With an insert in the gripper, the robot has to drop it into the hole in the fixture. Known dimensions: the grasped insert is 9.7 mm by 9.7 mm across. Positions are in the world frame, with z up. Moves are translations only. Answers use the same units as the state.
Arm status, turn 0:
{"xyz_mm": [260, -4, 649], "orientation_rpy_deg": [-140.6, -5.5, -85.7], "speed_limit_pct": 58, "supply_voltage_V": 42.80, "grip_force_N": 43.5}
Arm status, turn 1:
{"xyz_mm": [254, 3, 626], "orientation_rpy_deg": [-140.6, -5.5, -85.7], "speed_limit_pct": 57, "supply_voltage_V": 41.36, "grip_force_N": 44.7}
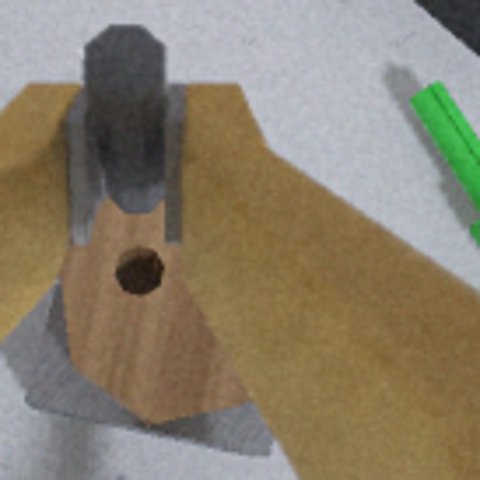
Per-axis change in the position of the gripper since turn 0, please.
[-6, 7, -23]
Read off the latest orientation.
[-140.6, -5.5, -85.7]
